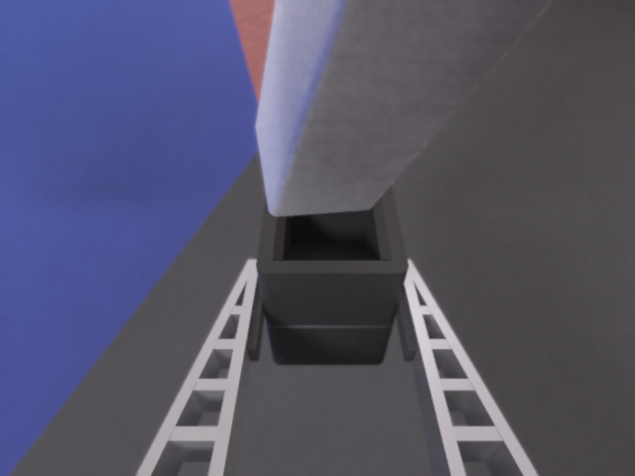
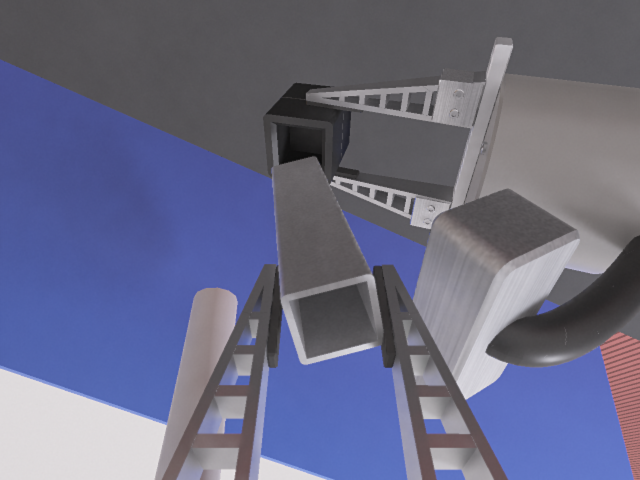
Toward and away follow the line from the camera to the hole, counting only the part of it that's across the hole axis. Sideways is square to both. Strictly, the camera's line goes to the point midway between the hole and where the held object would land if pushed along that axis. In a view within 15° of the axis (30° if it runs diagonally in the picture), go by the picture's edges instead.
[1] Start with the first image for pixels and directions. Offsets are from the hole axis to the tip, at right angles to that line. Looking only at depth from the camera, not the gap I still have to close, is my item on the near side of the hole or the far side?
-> It's on the near side.

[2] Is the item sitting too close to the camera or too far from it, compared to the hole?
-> Too close

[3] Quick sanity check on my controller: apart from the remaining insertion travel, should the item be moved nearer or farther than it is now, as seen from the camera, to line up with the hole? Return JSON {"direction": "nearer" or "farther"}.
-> {"direction": "farther"}

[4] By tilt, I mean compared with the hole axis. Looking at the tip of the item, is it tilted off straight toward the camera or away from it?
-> Away

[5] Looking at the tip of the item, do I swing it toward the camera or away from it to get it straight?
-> Toward

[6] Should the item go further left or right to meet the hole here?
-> right

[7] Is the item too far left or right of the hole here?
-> left

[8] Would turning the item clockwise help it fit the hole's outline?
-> Yes.

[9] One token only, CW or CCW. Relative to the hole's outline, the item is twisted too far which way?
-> CCW

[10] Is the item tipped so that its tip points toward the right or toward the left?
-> Its tip points toward the left.

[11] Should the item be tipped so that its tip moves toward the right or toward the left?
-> Its tip should move toward the right.

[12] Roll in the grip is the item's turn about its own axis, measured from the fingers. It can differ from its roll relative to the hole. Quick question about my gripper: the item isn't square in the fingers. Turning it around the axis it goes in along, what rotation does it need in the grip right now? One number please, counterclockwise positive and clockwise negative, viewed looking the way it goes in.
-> -12.5°
